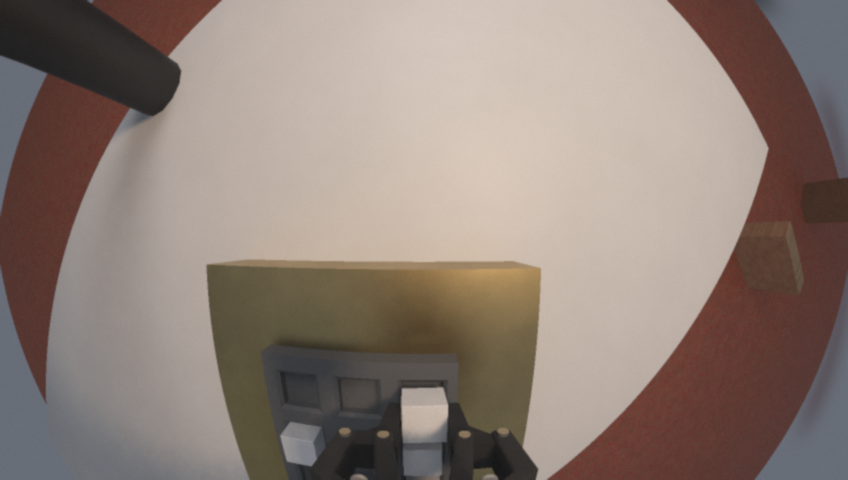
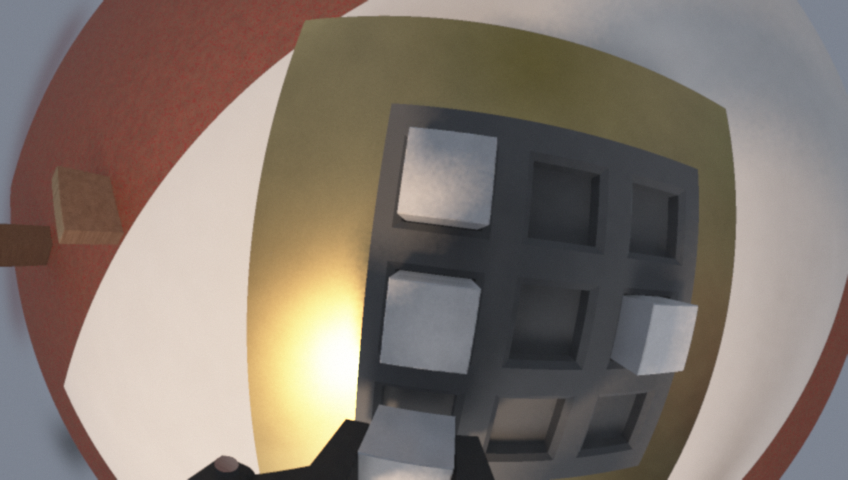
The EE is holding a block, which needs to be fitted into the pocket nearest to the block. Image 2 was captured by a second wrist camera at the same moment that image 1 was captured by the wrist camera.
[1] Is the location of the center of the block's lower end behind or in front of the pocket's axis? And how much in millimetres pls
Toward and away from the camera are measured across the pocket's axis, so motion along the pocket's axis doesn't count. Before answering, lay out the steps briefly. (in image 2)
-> Image 2: leading end at (412, 438), pocket at (414, 424)
Image 1: leading end at (422, 405), pocket at (422, 401)
Let g be the gap along the axis, d the offset away from image 2's camera, and s the offset to the right in image 2
s ≈ 0.0 mm
In image 2 it looks 4.1 mm out along the axis: 0.56 g + 0.83 d = 4.1
In image 1 it looks 2.2 mm out along the axis: 0.51 g - 0.86 d + 0.02 s = 2.2
Solving: g = 5.9 mm, d = 0.9 mm
=> behind, 0.9 mm
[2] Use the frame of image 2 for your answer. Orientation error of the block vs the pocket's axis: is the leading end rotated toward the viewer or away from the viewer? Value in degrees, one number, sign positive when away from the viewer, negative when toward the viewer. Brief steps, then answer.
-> If it were straight, the block would be seen about 37° from end-on
It's seen about 41° from end-on
Its rear end leans 41 - 37 = 4° away from the viewer, so its leading end points toward the viewer
=> -4
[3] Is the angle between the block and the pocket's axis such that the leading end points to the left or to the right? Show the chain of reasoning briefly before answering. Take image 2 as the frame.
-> Leading end at (412, 438)
10 mm back along its center line: (407, 462)
If it were straight, that would be at (410, 460)
The difference has a component of 2.2 px to the left
At about 4.08 px/mm, that's 2.2 / 4.08 = 0.5 mm
Its rear end leans asin(0.5 / 10) = 3° that way, so its leading end points to the right
=> right
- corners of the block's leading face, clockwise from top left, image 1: (402, 388), (442, 387), (442, 421), (402, 422)
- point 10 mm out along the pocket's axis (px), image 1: (422, 411)
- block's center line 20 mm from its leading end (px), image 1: (424, 425)
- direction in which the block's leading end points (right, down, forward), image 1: [-0.05, 0.07, 1.00]
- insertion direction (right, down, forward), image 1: [0.00, 0.00, 1.00]
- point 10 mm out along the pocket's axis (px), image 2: (412, 444)
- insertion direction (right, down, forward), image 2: [0.04, 0.02, 1.00]
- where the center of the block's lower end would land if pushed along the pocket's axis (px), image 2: (414, 427)
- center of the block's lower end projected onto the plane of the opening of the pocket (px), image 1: (422, 399)
